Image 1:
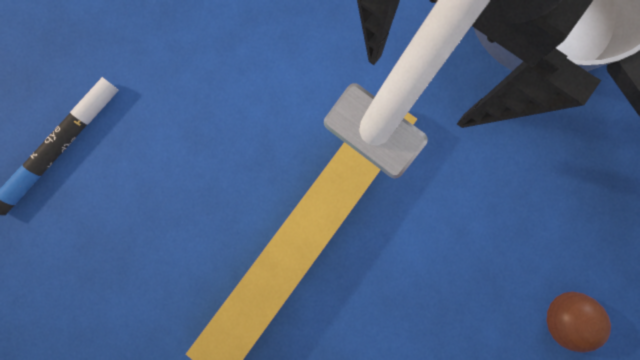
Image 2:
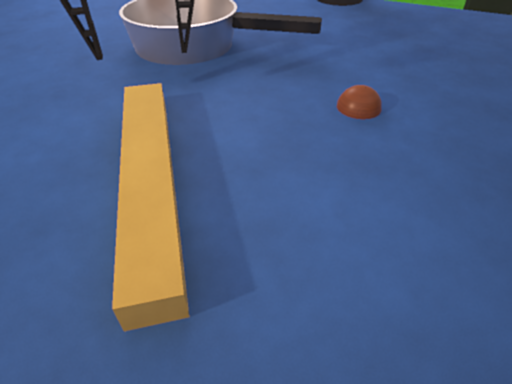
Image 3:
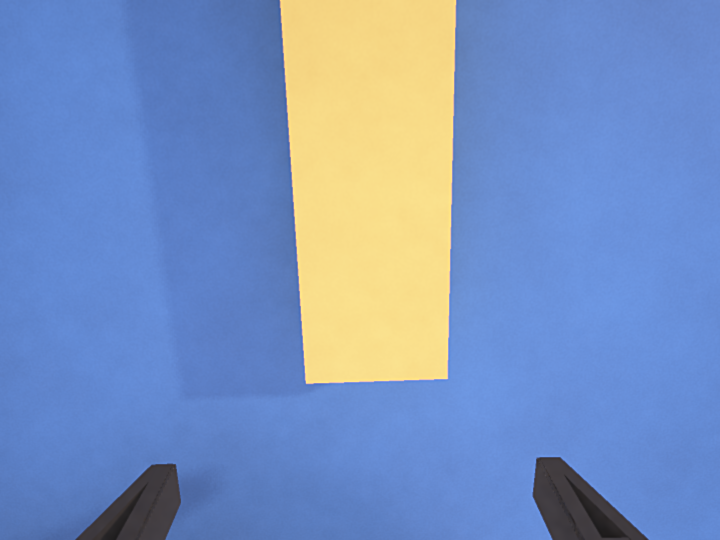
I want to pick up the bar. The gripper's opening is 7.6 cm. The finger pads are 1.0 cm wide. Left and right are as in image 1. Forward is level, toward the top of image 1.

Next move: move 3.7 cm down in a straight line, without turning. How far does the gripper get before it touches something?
All the way
